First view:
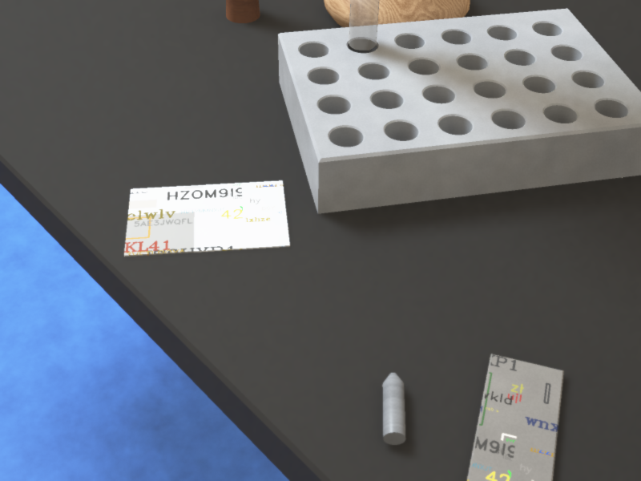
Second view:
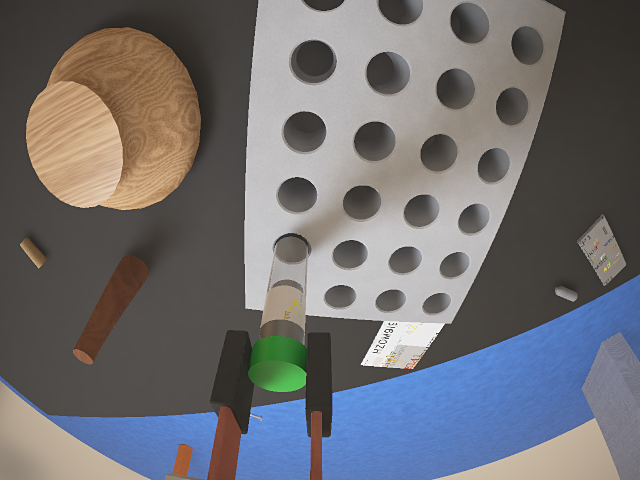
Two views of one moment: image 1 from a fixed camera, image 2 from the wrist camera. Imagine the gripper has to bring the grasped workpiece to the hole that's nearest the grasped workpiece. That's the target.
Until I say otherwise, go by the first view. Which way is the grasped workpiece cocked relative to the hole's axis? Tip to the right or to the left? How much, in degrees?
0°
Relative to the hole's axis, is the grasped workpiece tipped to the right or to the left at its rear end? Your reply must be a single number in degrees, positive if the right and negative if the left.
0
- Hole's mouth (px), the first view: [362, 44]
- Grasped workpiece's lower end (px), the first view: [362, 44]
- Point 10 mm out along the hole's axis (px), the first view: [363, 30]
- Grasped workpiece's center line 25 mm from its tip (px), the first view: [364, 7]
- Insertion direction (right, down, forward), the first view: [-0.01, 0.73, 0.68]
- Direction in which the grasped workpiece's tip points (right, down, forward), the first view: [-0.01, 0.73, 0.68]
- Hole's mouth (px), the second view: [291, 249]
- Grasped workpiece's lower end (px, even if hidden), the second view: [291, 249]
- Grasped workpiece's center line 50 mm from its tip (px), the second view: [283, 322]
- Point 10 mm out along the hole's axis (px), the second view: [290, 261]
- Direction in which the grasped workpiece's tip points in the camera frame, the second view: [0.00, -0.56, 0.83]
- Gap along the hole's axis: 0.2 mm
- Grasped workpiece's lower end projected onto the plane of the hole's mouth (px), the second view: [291, 249]
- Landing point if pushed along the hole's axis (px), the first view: [362, 44]
